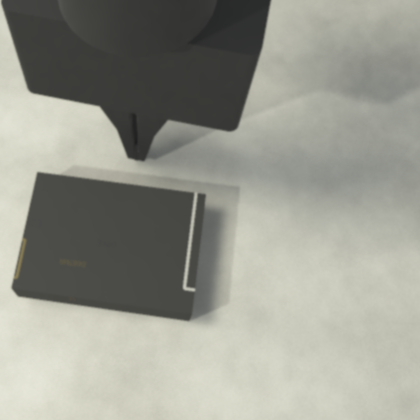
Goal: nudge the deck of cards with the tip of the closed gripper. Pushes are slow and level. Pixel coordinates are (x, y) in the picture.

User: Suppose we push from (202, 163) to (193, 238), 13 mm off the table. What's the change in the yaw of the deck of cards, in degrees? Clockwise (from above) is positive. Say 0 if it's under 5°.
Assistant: 23
